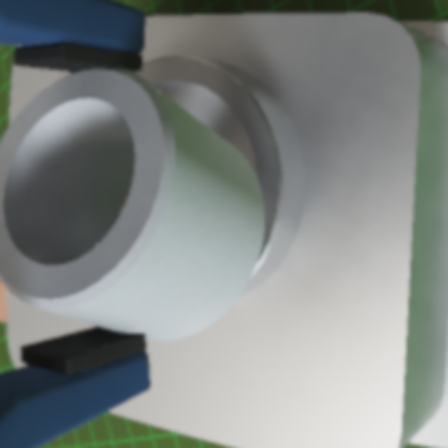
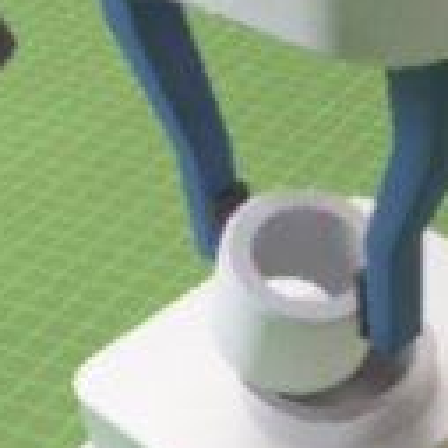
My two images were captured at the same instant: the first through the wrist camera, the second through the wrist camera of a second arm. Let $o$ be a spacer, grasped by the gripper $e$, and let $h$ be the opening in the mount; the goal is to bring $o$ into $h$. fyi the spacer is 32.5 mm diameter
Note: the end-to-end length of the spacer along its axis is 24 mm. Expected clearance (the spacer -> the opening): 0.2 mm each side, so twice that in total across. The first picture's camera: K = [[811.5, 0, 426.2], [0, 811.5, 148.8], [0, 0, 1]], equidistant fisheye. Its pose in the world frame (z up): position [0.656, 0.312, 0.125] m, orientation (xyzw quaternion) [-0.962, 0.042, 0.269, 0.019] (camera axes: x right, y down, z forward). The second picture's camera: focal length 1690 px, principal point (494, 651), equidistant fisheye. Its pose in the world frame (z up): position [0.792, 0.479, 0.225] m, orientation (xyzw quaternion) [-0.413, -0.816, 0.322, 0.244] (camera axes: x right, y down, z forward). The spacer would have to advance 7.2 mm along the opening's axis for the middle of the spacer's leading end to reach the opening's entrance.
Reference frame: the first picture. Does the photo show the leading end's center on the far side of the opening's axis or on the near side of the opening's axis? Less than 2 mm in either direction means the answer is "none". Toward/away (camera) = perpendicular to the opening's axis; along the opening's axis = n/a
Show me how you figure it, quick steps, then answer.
The first picture: leading end at (169, 233), opening at (170, 183)
The second picture: leading end at (289, 324), opening at (335, 351)
Let g be the gap along the axis, d the offset away from the first picture's camera, and s the offset downward in the first picture
s ≈ 7.6 mm
In the first picture it looks 0.7 mm out along the axis: 0.6 g + 0.8 d - 0.04 s = 0.7
In the second picture it looks -8.5 mm across the axis (right is positive): 0.64 d - 0.77 s = -8.5
Solving: g = 7.2 mm, d = -4.1 mm
So: near side
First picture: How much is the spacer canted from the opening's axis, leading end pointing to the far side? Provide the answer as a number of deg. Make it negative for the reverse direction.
4
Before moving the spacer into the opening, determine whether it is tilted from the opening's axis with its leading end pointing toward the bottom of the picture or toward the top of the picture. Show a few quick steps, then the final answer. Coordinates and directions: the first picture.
Leading end at (169, 233)
20 mm back along its center line: (86, 191)
If it were straight, that would be at (79, 246)
The difference has a component of 54.5 px toward the top of the picture
At about 7.77 px/mm, that's 54.5 / 7.77 = 7.0 mm
Its tail end leans asin(7.0 / 20) = 20° that way, so its leading end points toward the bottom of the picture
So: down
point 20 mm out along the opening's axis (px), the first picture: (86, 188)
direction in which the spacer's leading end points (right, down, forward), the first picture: [0.28, 0.36, 0.89]
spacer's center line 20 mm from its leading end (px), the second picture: (305, 266)
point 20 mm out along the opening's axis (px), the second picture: (327, 275)
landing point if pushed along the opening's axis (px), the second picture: (293, 351)
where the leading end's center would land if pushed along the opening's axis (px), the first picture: (196, 229)
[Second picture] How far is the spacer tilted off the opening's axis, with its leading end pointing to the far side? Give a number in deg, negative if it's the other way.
16
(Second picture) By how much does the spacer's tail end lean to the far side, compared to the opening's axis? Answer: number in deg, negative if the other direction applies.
-16
